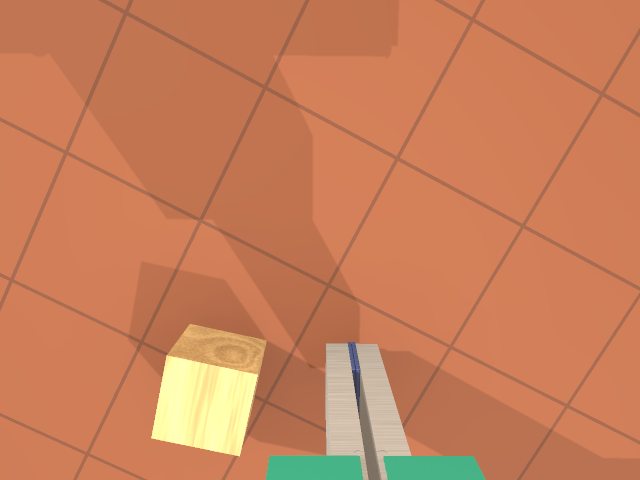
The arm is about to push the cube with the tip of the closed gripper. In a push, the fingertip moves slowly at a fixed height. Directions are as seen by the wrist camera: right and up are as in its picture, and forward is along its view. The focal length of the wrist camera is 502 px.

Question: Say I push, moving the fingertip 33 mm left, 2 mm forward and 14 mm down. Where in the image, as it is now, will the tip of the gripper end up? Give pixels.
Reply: [239, 418]

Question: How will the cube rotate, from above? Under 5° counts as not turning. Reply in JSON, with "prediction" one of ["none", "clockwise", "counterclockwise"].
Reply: {"prediction": "clockwise"}

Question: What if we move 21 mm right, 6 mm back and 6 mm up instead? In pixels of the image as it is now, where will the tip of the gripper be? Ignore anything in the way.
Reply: [426, 357]

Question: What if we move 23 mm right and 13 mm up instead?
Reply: [429, 330]

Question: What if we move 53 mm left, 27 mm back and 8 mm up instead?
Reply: [134, 371]

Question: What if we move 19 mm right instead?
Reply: [414, 372]

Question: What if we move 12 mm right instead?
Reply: [392, 372]
